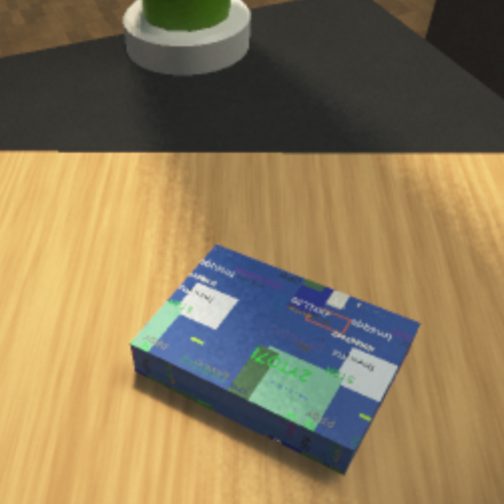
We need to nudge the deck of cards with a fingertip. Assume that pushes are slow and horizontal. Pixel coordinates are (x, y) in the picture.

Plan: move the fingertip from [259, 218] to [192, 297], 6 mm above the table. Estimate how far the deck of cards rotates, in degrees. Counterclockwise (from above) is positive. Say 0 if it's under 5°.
25
